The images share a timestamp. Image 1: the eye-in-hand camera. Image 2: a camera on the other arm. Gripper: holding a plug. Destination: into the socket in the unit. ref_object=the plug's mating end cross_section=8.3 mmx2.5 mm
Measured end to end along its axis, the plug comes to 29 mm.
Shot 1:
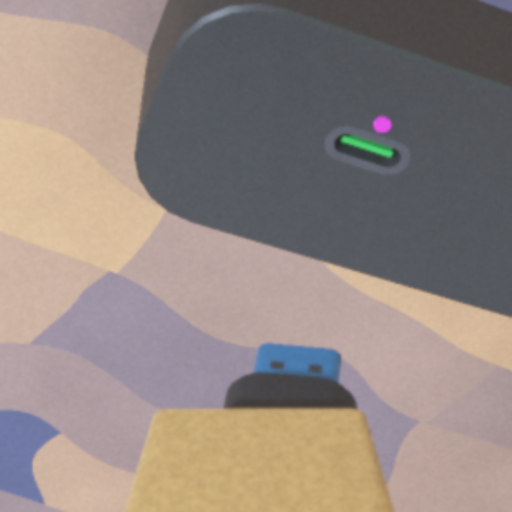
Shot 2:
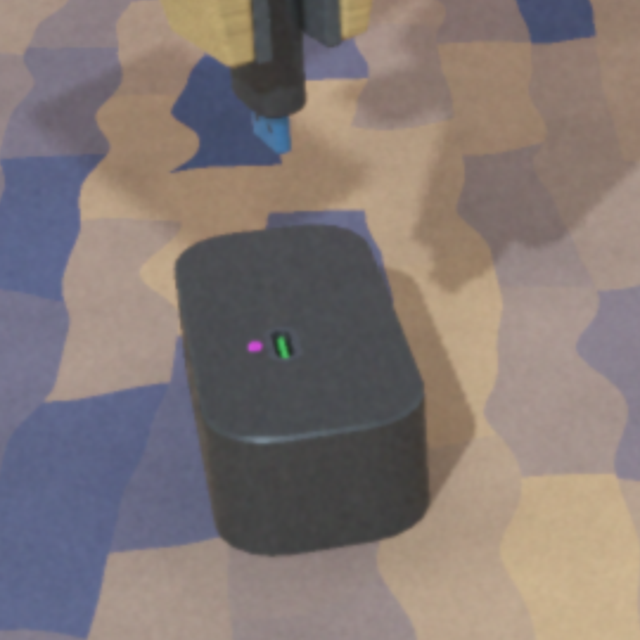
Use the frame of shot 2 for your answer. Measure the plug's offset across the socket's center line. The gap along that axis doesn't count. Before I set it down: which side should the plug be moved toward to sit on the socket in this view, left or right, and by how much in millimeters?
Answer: Left, 1.2 millimeters

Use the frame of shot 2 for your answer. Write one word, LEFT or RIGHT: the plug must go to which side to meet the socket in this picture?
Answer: LEFT

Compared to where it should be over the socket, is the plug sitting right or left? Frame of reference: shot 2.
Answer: right

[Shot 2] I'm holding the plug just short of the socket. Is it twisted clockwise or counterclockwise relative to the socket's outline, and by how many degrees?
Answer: Counterclockwise, 21 degrees.

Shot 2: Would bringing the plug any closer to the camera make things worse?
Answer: Yes

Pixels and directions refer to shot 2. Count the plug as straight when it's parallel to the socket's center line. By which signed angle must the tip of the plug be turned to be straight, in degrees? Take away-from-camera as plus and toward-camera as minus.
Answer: -8°

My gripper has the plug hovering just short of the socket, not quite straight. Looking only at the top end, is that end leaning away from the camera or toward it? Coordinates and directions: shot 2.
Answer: Toward the camera.

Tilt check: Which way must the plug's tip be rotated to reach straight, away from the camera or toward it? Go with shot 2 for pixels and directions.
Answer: The tip must be rotated 8° toward the camera.
